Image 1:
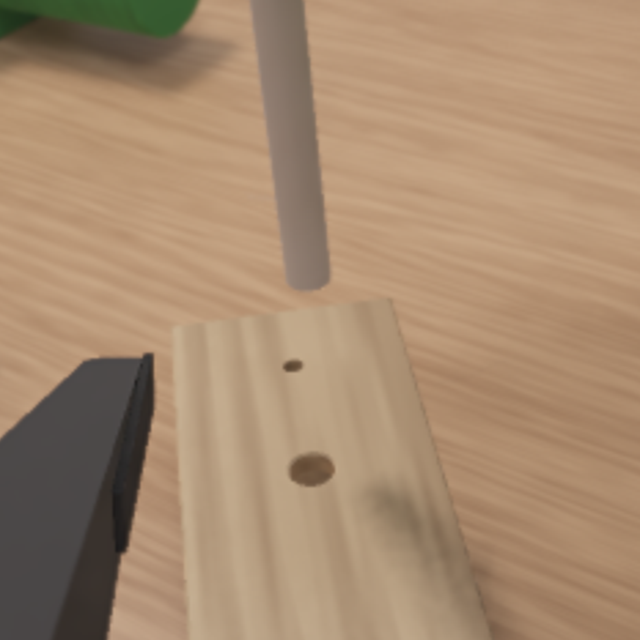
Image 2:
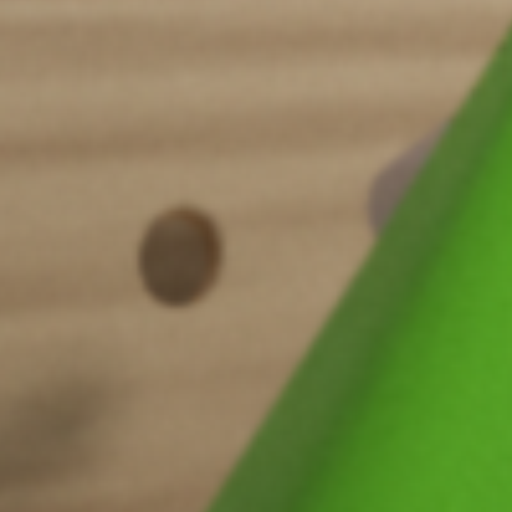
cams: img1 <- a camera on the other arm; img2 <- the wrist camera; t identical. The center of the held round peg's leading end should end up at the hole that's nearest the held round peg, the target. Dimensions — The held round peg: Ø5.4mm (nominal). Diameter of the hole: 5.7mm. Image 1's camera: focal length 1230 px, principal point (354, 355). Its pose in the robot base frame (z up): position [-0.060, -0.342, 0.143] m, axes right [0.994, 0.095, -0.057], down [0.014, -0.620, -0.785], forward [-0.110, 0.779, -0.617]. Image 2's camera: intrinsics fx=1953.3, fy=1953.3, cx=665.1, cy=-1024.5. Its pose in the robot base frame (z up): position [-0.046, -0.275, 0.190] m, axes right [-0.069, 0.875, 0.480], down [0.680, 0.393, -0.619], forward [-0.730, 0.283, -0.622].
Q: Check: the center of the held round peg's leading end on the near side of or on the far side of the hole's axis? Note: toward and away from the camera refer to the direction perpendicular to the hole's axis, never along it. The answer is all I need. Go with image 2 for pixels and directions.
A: far side
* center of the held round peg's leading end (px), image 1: (308, 280)
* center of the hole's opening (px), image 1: (311, 468)
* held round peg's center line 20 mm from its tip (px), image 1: (291, 130)
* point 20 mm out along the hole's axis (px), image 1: (298, 342)
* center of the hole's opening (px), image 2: (181, 256)
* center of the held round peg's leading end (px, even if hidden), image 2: (406, 208)
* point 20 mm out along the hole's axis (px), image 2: (286, 187)
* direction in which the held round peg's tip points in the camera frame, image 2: [-0.44, 0.64, 0.63]
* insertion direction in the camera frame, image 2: [-0.48, 0.62, 0.62]
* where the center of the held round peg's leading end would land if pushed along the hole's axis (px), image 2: (265, 288)
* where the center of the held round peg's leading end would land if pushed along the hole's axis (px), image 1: (324, 435)
